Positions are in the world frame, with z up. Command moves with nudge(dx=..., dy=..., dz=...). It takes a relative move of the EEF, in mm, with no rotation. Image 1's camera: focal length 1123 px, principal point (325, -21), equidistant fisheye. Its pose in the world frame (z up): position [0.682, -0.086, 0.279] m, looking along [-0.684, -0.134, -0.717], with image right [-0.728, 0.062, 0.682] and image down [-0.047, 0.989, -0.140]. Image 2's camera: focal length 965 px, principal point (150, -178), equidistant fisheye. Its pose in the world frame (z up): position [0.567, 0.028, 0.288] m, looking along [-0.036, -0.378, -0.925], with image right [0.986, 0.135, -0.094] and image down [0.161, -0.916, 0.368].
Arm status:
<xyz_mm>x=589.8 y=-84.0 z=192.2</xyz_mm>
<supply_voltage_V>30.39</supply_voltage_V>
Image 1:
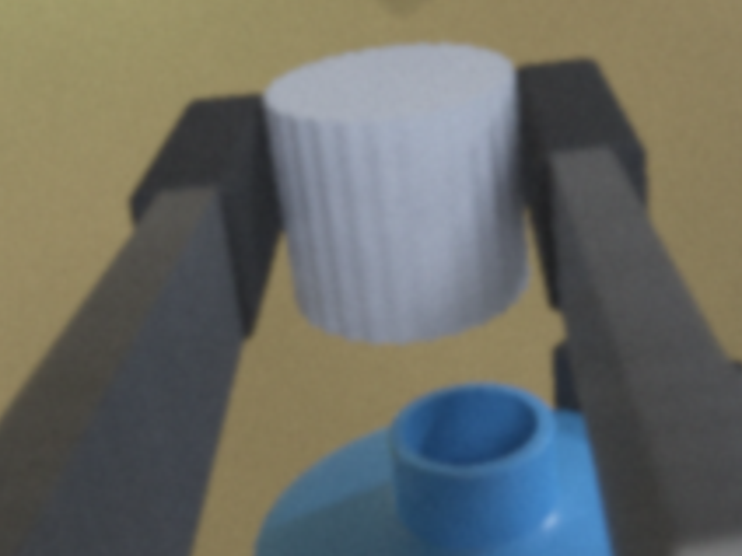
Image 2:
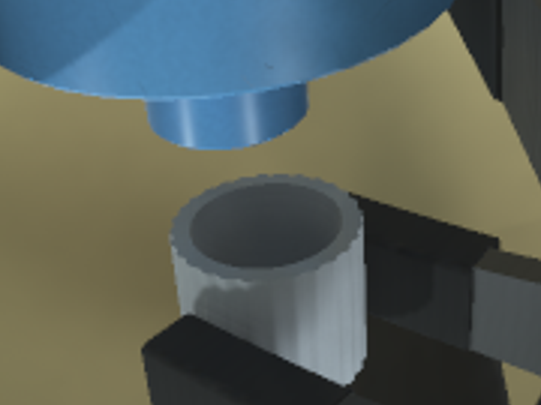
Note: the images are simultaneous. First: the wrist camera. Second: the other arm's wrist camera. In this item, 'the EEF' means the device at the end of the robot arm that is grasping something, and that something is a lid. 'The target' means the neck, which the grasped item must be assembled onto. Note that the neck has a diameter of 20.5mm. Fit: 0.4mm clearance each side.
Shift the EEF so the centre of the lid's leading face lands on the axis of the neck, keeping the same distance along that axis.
nudge(dx=-3.2, dy=-0.2, dz=3.9)
